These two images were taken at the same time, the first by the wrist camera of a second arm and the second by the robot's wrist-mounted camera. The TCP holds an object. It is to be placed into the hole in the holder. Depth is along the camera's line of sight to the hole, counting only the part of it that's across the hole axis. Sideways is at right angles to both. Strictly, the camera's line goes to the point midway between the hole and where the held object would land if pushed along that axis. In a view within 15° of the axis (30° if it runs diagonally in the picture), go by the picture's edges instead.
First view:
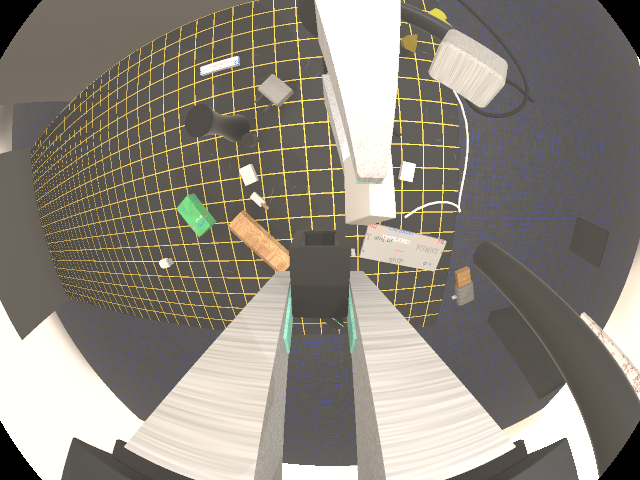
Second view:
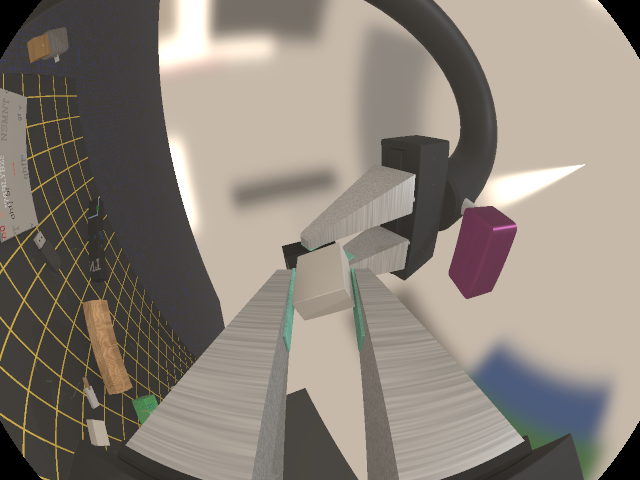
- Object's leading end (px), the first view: [369, 221]
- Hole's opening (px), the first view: [320, 237]
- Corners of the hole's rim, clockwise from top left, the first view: [305, 231], [334, 231], [338, 244], [301, 244]
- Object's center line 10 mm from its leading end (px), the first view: [368, 193]
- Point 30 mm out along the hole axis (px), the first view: [320, 150]
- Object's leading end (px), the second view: [323, 258]
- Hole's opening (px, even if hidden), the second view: [321, 280]
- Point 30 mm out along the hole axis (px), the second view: [346, 326]
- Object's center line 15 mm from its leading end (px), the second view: [323, 282]
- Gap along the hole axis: 6 mm
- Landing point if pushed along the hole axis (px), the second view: [318, 250]
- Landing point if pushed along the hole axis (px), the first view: [368, 237]
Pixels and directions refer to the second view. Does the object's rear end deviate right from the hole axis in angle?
No
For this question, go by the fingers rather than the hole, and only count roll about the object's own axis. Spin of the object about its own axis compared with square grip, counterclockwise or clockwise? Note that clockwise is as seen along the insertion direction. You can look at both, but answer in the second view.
Counterclockwise
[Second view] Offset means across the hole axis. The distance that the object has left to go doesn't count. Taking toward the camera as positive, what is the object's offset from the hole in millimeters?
16 mm
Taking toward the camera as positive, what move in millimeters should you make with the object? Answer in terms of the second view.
-16 mm
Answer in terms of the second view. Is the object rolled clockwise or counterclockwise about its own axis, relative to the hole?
Counterclockwise
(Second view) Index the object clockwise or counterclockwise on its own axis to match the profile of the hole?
Clockwise
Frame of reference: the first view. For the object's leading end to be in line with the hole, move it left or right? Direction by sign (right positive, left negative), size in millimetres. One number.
-17
